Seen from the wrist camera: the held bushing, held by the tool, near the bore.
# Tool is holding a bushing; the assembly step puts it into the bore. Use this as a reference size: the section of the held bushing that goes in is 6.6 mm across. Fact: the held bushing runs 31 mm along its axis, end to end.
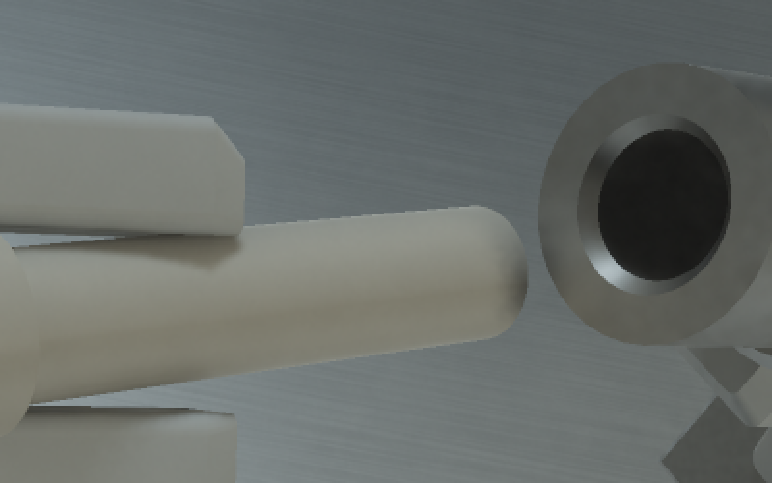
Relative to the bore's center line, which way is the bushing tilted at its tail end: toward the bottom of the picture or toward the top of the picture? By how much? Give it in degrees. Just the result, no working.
down, 7 degrees
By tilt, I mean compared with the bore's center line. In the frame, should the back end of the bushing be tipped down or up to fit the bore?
up
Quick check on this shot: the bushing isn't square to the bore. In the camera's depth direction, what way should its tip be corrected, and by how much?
Away from the camera, 2°
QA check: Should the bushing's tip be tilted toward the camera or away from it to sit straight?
The tip should be tilted 2° away from the camera.
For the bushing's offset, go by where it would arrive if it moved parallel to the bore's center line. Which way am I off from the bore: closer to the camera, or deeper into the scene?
Deeper into the scene.
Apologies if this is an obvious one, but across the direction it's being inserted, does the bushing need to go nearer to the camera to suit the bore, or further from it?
nearer
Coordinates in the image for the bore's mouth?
(651, 204)
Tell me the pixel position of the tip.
(476, 273)
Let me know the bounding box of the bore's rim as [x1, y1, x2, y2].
[589, 128, 717, 280]
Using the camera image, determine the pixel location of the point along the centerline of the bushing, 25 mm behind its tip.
(58, 321)
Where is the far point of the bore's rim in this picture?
(589, 202)
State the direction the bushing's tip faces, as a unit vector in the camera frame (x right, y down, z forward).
[0.84, -0.13, 0.52]
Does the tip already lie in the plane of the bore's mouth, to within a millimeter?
yes
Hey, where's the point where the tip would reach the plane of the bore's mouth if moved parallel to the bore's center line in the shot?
(484, 273)
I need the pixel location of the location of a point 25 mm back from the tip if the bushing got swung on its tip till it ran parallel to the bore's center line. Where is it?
(71, 253)
